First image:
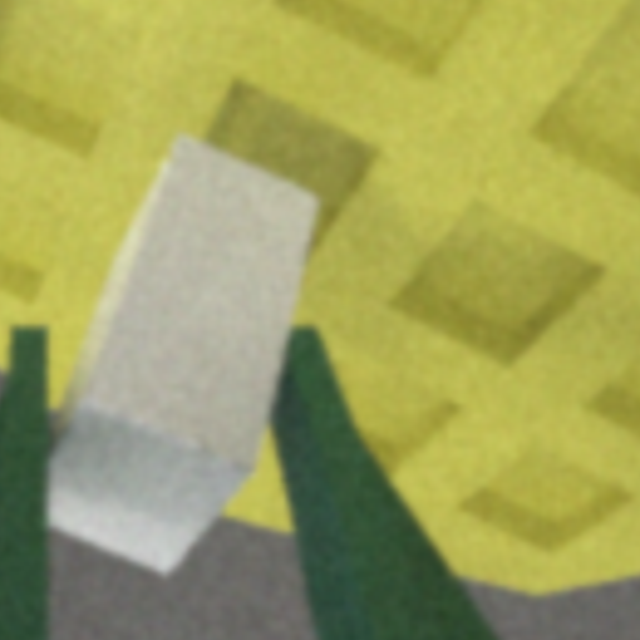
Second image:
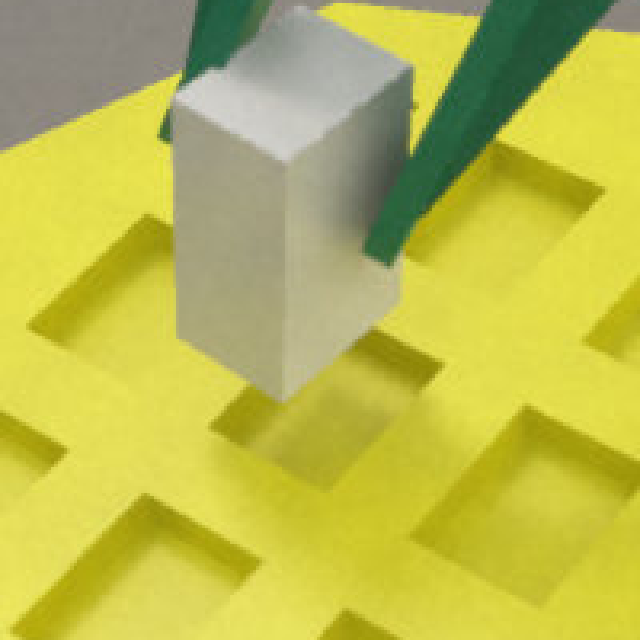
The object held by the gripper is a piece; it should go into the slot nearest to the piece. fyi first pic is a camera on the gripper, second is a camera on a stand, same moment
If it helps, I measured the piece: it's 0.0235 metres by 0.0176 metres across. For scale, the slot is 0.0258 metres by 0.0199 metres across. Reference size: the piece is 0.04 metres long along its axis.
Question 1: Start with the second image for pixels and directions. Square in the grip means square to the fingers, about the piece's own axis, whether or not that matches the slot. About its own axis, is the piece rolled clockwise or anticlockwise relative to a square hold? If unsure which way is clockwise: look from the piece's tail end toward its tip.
Clockwise
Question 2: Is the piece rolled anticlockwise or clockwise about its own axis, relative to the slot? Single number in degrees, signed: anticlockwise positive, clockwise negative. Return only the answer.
-2
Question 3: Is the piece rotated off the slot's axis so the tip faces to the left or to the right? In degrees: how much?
Left, 7°
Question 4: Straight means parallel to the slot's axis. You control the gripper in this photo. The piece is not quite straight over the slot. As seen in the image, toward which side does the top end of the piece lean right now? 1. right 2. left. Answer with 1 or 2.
1
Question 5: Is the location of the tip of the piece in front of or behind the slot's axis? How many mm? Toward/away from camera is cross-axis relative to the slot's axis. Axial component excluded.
Behind, 3 mm
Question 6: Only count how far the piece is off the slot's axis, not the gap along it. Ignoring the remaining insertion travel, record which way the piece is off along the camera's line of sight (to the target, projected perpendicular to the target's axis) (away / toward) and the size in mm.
Away, 3 mm
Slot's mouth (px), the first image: [272, 176]
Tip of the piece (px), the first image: [212, 228]
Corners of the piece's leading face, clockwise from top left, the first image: [179, 131], [319, 195], [240, 313], [115, 258]
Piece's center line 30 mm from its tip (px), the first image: [152, 418]
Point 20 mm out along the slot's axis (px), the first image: [226, 292]
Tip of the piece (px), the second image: [289, 321]
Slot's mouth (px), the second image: [327, 395]
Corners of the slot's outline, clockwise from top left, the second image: [327, 303], [446, 363], [326, 493], [206, 427]
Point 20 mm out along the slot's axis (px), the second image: [311, 292]
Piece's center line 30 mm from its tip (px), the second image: [292, 143]
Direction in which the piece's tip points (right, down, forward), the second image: [-0.04, 0.72, 0.69]
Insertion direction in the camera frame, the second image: [0.08, 0.68, 0.73]
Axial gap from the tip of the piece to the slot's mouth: 12 mm
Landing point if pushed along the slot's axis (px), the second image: [299, 382]
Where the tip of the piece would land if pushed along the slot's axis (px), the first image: [240, 162]
